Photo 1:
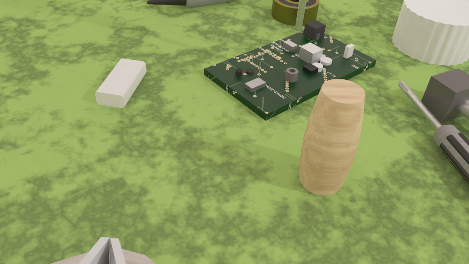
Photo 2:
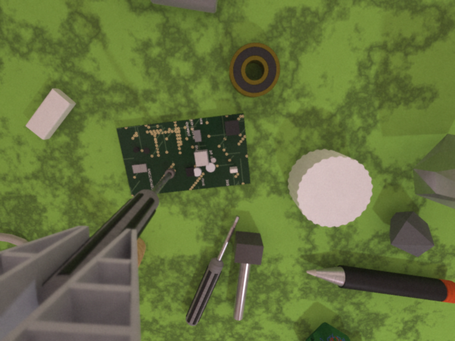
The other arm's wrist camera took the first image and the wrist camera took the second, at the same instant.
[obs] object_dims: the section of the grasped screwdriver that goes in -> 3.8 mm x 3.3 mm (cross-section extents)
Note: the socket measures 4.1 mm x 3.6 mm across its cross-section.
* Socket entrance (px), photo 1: [292, 70]
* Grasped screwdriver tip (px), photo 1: [298, 29]
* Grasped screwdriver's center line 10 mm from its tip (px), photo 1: [300, 13]
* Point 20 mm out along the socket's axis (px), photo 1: [297, 39]
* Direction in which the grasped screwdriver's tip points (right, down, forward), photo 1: [-0.05, 0.77, 0.64]
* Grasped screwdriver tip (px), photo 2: [168, 175]
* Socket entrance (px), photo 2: [169, 174]
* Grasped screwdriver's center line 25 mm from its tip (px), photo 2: [158, 187]
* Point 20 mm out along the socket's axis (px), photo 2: [162, 182]
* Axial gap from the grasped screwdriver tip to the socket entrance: 22 mm
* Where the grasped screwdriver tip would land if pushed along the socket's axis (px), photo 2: [175, 167]
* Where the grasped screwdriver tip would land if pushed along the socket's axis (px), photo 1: [292, 64]
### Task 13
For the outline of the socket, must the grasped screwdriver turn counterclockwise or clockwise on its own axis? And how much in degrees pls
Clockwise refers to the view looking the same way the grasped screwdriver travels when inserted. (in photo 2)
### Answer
Can't tell exactly from this view: probably between 7 deg clockwise and 38 deg counterclockwise. I'd look again from closer, or from another side.
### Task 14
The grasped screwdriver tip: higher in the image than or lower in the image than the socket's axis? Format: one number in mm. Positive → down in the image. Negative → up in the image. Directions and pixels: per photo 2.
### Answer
-5
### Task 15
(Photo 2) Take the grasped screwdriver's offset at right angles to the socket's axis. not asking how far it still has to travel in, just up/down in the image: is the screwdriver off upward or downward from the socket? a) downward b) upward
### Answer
b
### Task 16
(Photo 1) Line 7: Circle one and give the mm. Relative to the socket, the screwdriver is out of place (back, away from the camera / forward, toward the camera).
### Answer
Back, away from the camera, 7 mm
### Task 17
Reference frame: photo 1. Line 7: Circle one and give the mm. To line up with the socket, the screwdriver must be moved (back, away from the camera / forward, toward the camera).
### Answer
Forward, toward the camera, 7 mm
